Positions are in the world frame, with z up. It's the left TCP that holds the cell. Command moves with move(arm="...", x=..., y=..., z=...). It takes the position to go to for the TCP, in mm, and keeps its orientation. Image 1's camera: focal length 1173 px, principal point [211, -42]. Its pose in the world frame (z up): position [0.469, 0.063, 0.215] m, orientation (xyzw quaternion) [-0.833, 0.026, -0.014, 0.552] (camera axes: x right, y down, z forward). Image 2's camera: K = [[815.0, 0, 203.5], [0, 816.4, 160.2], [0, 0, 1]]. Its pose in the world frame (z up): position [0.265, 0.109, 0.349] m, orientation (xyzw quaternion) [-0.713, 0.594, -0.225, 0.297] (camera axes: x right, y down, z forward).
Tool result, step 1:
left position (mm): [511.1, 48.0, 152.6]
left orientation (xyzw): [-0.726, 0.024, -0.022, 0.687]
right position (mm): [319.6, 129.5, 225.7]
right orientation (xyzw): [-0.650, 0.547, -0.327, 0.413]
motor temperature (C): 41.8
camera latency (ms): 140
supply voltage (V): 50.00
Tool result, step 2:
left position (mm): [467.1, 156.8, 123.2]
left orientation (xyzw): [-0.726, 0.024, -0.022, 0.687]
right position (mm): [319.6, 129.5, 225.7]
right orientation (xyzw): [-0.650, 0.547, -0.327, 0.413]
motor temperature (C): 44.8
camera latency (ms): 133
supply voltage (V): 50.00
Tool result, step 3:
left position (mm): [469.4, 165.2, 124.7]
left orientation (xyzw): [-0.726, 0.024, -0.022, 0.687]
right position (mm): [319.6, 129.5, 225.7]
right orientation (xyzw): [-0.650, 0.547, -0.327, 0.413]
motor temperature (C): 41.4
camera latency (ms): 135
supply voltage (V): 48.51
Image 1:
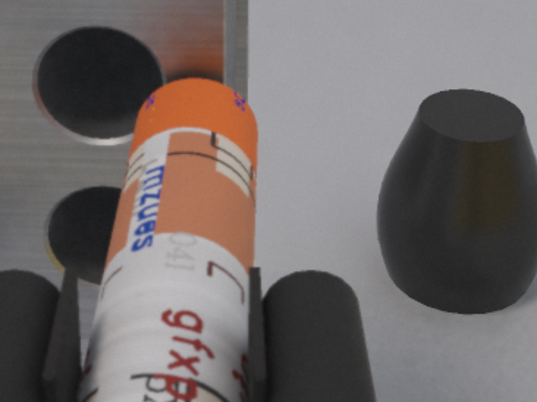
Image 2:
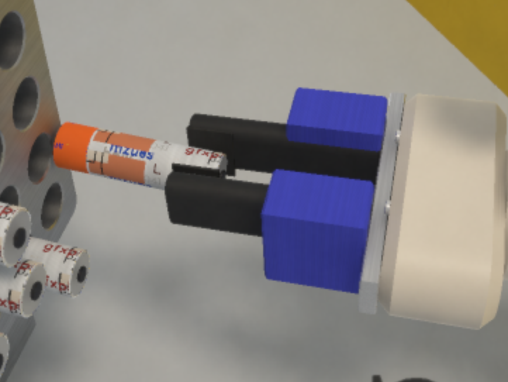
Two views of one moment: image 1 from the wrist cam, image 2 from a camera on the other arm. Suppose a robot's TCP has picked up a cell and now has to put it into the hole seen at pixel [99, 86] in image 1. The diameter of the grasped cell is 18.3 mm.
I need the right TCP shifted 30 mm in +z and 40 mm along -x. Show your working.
Now at [319.6, 129.5, 225.7]
Move by [-40.0, 0.0, 30.0]
x: 319.6 - 40.0 = 279.6
y: 129.5 + 0.0 = 129.5
z: 225.7 + 30.0 = 255.7
Answer: move(arm="right", x=279.6, y=129.5, z=255.7)
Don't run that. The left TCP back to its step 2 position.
move(arm="left", x=467.1, y=156.8, z=123.2)
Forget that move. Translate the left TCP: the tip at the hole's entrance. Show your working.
Now at [469.4, 165.2, 124.7]
Move by [-14.4, 3.1, 6.3]
x: 469.4 - 14.4 = 455.0
y: 165.2 + 3.1 = 168.3
z: 124.7 + 6.3 = 131.0
Answer: move(arm="left", x=455.0, y=168.3, z=131.0)
